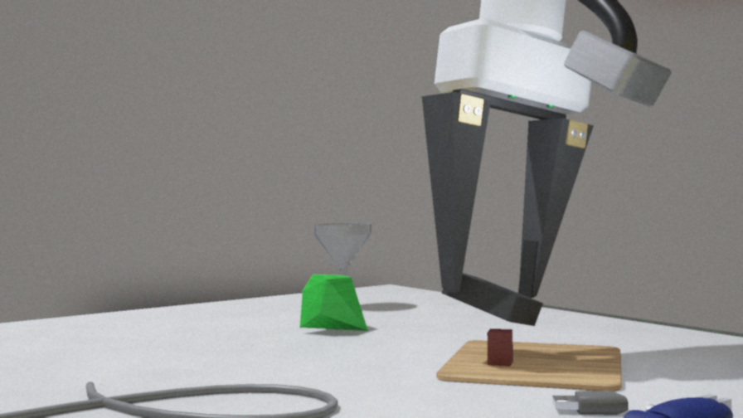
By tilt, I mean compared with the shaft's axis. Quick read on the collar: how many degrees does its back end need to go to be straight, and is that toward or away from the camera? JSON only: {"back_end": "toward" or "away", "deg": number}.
{"back_end": "toward", "deg": 4.5}
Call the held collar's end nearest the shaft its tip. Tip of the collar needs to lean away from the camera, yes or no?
Yes
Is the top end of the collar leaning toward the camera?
No
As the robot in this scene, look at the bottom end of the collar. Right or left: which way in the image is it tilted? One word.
left
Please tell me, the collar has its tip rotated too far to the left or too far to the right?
Too far to the left.
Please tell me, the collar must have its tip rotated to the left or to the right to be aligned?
To the right.
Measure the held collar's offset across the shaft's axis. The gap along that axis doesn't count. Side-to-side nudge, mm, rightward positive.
7.3 mm
